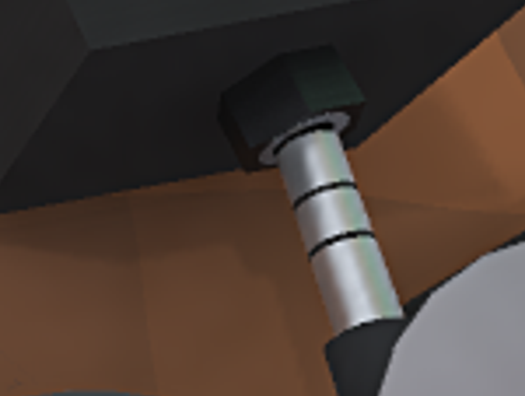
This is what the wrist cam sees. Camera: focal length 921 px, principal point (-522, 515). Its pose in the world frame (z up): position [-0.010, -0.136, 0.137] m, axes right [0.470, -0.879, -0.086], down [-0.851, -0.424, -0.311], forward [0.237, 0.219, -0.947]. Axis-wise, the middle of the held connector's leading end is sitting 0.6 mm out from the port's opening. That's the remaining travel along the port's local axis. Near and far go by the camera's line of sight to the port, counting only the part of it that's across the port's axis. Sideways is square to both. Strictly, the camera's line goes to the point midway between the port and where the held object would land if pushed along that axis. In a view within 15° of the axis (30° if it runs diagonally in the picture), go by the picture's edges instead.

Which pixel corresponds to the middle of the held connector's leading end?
(304, 142)
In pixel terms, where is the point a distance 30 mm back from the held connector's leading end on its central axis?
(373, 337)
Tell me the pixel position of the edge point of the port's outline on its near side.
(298, 130)
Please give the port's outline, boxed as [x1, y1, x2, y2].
[272, 121, 334, 156]
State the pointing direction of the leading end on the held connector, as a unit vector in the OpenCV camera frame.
[0.03, -0.94, 0.34]
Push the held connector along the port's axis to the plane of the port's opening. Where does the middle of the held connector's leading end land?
(303, 139)
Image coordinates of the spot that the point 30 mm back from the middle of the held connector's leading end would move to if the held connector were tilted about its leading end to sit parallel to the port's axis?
(412, 337)
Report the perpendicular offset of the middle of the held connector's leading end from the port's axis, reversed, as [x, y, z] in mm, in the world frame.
[0.0, 0.0, 0.0]
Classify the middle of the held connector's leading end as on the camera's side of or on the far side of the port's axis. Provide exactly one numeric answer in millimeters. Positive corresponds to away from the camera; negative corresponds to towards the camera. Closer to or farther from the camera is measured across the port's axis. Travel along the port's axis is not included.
0.0
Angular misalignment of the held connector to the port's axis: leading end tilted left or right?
right
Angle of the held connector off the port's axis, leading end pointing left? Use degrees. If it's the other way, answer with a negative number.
-6
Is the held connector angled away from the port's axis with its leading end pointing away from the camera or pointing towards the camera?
away
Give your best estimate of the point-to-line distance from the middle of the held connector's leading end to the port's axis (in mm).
0.0 mm
